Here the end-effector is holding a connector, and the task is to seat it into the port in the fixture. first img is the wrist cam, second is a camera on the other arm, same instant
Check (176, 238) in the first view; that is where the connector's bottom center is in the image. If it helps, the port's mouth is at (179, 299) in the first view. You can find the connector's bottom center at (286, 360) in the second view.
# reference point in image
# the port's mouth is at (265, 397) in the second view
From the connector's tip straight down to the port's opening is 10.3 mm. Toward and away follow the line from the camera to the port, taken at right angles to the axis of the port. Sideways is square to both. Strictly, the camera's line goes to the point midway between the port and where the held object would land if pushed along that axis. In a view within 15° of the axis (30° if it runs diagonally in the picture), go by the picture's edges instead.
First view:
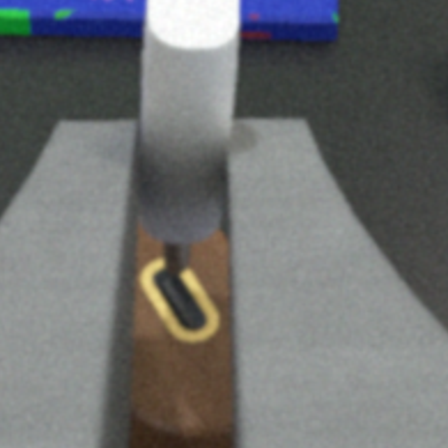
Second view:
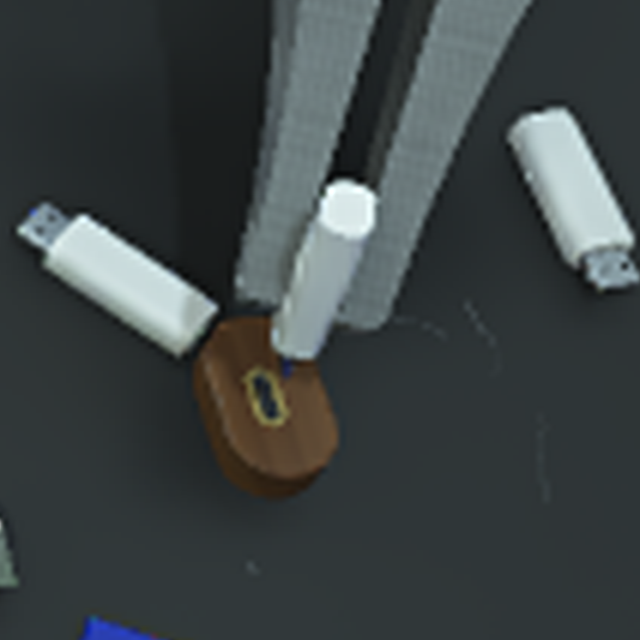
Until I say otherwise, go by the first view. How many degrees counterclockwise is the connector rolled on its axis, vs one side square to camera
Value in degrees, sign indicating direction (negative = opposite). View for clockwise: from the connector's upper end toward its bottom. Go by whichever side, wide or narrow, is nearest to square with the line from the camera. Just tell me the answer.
3

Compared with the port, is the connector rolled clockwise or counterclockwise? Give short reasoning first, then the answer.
Across its bottom, its midline runs from (162, 238) to (189, 239)
Matched to the port, that would run from (164, 243) to (187, 234)
So it's rolled about 27° clockwise
=> Clockwise

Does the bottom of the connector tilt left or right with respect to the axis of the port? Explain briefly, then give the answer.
Bottom at (176, 238)
30 mm back along its center line: (190, 39)
If it were straight, that would be at (169, 6)
The difference has a component of 20.1 px right
At about 11.9 px/mm, that's 20.1 / 11.9 = 1.7 mm
Its upper end leans asin(1.7 / 30) = 3° that way, so its bottom points left
=> Left

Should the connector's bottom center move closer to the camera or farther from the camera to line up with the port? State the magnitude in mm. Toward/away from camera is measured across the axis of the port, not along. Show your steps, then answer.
The first view: bottom at (176, 238), port at (179, 299)
The second view: bottom at (286, 360), port at (265, 397)
Let g be the gap along the axis, d the offset away from the first view's camera, and s the offset to the right in the first view
s ≈ -0.2 mm
In the first view it looks 5.7 mm out along the axis: 0.63 g + 0.78 d = 5.7
In the second view it looks 6.5 mm out along the axis: 0.55 g - 0.8 d - 0.23 s = 6.5
Solving: g = 10.3 mm, d = -1.0 mm
=> Farther, 1.0 mm

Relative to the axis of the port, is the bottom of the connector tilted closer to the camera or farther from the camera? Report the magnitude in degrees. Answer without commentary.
Farther, 7°

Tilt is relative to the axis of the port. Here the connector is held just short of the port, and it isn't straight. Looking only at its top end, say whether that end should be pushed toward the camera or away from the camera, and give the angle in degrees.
Away from the camera, 7°
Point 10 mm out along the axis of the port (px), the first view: (177, 232)
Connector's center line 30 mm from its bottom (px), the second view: (338, 234)
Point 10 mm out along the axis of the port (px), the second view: (283, 366)
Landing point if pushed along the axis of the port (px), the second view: (267, 392)
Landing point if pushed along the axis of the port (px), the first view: (178, 307)

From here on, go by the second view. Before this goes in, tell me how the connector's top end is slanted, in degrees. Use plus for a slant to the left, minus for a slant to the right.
+5°

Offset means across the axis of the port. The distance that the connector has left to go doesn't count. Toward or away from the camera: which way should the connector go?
Toward the camera

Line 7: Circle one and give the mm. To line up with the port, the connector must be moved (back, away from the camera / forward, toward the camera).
Forward, toward the camera, 1.0 mm
